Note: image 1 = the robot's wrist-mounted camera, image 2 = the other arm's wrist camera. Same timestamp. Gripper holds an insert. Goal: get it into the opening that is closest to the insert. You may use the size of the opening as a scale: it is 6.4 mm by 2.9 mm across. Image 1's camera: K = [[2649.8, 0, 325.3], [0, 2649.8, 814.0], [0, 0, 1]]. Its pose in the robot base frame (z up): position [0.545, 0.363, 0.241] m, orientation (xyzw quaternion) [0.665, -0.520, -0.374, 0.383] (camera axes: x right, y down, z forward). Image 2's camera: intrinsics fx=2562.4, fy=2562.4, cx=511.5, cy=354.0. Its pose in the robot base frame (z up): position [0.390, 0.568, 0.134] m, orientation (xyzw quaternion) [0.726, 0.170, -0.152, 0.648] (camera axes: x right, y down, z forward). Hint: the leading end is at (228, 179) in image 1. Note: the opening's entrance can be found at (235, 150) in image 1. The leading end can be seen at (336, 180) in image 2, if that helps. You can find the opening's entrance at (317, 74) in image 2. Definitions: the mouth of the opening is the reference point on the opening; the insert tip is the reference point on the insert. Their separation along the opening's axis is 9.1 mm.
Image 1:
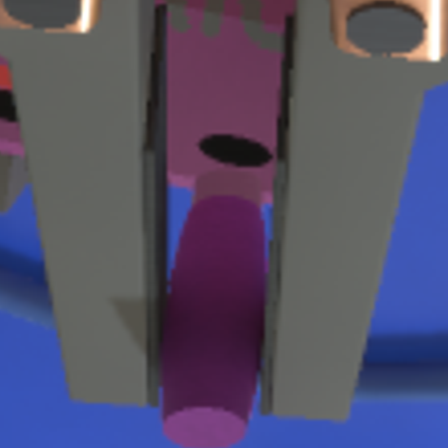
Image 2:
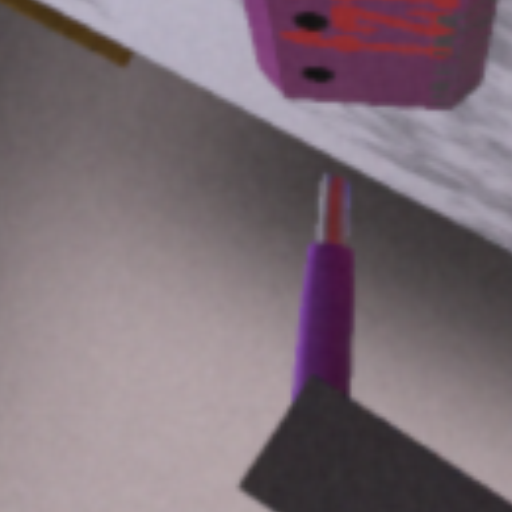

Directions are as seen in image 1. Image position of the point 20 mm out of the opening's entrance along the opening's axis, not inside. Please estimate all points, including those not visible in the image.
(223, 274)
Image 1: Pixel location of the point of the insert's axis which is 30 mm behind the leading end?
(208, 382)
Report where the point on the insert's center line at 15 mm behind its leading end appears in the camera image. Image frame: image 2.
(324, 356)
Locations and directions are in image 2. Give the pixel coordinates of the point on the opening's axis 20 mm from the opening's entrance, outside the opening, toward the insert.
(301, 307)
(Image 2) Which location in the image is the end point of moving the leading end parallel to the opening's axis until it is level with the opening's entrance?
(343, 74)
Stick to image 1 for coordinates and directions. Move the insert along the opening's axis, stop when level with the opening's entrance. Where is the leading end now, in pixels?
(234, 126)
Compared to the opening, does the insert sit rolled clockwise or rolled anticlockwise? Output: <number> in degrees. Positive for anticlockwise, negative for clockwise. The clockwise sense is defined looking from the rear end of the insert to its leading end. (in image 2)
12
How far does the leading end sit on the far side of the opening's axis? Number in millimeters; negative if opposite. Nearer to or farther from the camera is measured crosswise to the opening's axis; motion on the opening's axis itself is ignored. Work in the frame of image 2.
-0.6
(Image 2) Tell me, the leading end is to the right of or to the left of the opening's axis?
Right
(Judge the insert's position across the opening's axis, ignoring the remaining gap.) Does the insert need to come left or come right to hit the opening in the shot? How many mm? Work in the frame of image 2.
Left, 2.2 mm
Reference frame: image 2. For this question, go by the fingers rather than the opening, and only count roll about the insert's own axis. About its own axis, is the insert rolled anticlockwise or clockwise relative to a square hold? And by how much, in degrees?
Anticlockwise, 4°
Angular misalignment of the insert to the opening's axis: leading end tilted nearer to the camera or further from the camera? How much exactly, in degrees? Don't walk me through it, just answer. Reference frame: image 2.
0°
